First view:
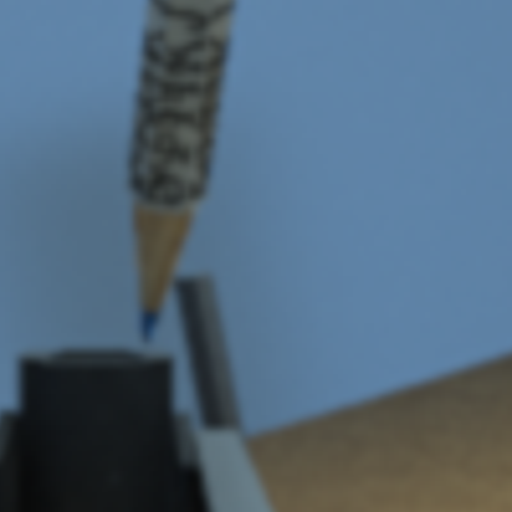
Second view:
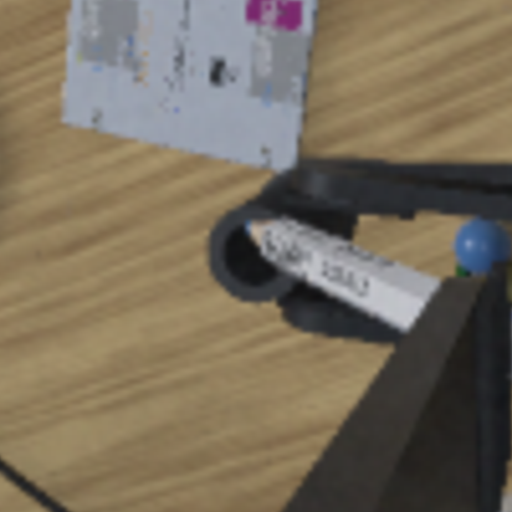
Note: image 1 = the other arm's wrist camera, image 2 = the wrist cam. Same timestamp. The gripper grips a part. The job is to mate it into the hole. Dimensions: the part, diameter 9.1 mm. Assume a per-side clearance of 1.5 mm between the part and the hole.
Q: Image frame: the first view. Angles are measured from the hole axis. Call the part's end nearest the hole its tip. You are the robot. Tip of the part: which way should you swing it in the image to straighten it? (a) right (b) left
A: a

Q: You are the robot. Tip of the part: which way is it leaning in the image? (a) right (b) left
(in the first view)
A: b

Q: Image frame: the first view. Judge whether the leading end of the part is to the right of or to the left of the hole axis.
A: Right

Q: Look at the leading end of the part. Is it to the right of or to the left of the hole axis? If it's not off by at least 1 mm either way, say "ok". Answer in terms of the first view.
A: Right

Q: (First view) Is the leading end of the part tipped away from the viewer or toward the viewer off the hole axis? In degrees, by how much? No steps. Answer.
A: 34 deg away

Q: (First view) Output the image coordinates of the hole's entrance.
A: [95, 354]

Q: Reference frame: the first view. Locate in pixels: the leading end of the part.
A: [146, 340]

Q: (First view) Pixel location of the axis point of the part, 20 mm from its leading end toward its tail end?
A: [165, 200]

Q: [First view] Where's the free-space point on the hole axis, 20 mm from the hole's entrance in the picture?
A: [95, 187]

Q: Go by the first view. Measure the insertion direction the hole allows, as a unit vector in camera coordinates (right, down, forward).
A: [0.00, 1.00, -0.10]

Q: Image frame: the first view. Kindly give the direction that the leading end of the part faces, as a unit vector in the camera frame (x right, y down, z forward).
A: [-0.10, 0.88, 0.47]

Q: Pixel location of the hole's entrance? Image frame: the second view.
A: [253, 255]

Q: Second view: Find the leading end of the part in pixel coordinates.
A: [248, 225]

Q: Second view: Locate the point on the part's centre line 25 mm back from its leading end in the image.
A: [290, 245]

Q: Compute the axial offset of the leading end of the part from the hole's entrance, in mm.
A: 1.7

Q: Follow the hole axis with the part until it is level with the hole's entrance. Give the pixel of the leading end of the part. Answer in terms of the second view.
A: [250, 223]

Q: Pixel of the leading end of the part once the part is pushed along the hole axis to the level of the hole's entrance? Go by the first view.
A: [146, 354]
